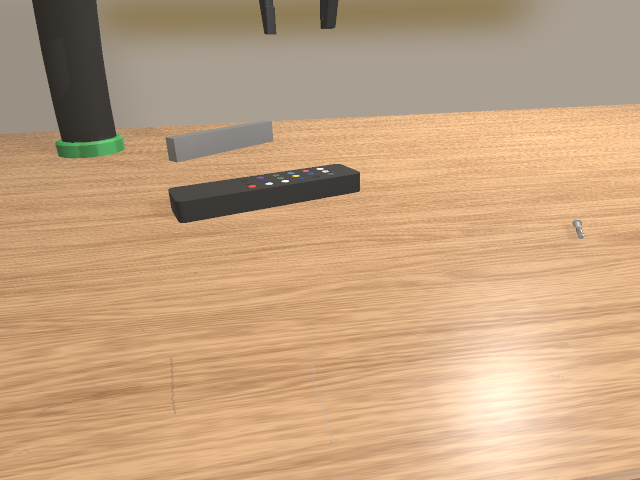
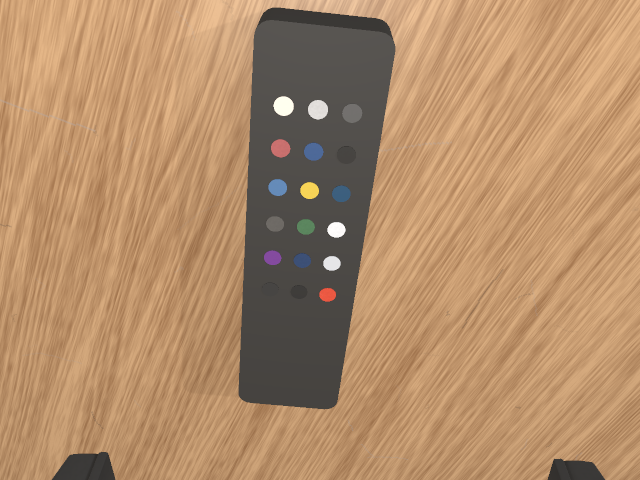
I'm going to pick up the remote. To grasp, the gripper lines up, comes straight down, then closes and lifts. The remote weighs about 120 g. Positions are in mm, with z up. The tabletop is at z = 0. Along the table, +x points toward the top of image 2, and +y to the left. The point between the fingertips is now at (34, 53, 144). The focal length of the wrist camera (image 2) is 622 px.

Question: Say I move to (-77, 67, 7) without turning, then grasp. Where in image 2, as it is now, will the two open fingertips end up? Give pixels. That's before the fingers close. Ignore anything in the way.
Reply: (210, 376) and (393, 379)

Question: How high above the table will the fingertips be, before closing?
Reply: 7 mm

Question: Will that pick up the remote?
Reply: Yes

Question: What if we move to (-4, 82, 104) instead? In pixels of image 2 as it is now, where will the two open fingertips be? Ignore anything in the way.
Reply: (78, 434) and (382, 438)

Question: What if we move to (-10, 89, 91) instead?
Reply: (74, 414) and (355, 418)
